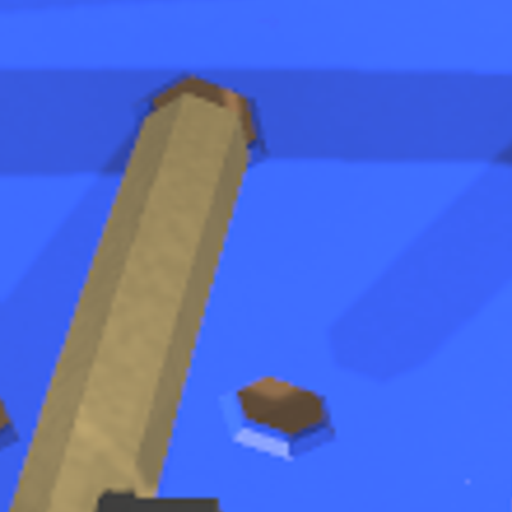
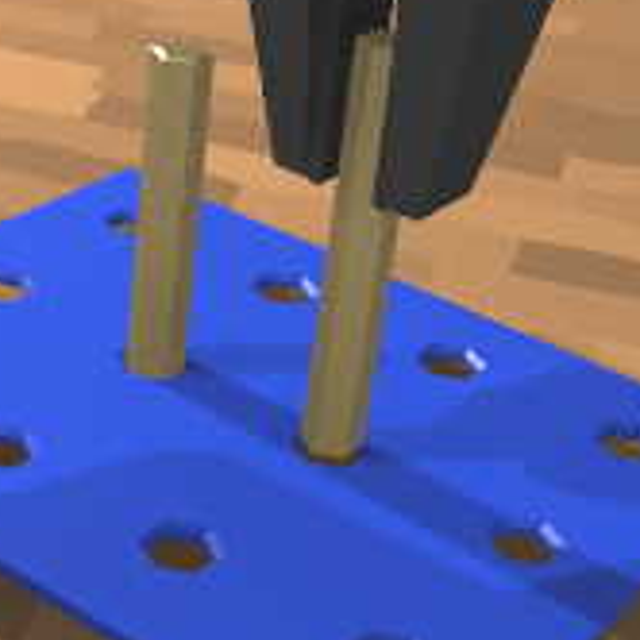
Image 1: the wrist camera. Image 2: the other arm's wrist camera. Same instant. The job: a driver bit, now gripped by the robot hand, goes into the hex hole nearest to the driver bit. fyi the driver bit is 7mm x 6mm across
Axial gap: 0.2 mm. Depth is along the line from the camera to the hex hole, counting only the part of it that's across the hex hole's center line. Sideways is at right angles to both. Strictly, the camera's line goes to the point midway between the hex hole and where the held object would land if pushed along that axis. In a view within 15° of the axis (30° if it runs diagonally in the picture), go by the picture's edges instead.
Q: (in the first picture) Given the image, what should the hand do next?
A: It's lined up and straight, so guide it straight in.
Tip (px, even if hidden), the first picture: [199, 133]
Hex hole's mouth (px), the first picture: [200, 131]
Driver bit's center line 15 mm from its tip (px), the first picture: [142, 306]
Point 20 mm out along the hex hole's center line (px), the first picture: [121, 368]
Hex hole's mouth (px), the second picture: [330, 445]
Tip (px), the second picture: [330, 444]
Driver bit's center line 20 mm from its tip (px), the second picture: [355, 284]
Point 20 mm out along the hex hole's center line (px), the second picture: [354, 286]
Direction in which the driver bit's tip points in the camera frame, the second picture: [-0.05, 0.88, 0.47]
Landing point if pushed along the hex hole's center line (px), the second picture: [330, 445]
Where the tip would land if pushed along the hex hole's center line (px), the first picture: [199, 131]
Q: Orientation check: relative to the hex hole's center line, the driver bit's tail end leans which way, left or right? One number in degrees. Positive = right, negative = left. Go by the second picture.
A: 0
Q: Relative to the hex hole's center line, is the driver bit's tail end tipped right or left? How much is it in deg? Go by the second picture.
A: 0°
